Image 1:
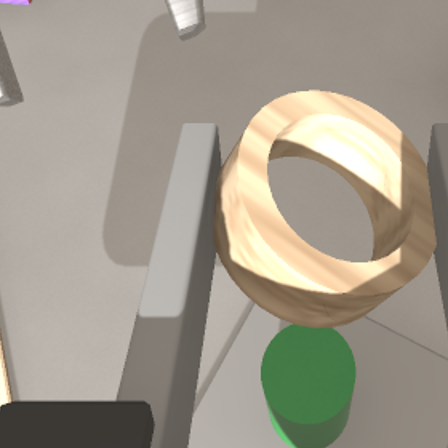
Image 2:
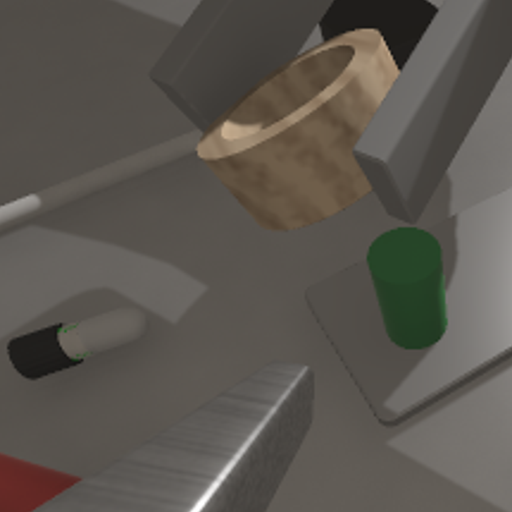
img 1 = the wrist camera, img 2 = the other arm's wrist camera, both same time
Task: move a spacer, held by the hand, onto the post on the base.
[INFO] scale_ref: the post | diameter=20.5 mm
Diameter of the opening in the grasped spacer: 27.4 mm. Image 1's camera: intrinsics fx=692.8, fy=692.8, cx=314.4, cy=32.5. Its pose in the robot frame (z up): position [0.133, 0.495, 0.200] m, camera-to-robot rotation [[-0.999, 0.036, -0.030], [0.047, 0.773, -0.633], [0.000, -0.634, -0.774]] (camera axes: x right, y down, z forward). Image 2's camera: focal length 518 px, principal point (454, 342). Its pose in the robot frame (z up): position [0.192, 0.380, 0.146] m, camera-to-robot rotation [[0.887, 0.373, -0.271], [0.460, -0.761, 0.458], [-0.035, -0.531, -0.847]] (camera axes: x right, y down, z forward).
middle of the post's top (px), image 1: (308, 370)
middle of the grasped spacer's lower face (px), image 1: (307, 222)
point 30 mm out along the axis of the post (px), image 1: (307, 327)
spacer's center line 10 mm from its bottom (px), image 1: (330, 197)
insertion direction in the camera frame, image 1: [0.00, 0.63, 0.77]
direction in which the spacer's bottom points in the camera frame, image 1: [-0.40, 0.62, 0.67]
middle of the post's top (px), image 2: (404, 254)
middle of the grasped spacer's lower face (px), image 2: (336, 164)
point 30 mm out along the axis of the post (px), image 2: (388, 164)
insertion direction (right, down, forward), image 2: [0.04, 0.53, 0.85]
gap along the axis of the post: 40.8 mm
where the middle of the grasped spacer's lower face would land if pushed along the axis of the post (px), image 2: (372, 293)
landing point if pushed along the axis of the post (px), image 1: (308, 298)
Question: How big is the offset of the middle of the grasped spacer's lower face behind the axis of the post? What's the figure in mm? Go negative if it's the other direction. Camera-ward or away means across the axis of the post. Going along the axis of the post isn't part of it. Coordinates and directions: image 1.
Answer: +15.3
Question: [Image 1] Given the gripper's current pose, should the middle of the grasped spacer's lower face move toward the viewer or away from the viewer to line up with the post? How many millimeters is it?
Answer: 15.3 mm toward
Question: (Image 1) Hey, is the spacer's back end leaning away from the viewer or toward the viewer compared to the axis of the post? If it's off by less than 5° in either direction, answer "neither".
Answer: neither
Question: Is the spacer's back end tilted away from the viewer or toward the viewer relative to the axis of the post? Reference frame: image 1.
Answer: away
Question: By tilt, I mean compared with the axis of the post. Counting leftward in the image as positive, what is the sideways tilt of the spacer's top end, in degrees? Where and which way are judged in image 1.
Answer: -24°
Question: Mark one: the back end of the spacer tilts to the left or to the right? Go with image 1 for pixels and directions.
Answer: right
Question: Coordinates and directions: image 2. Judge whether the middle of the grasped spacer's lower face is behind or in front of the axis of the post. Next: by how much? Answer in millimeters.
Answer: 11.1 mm in front
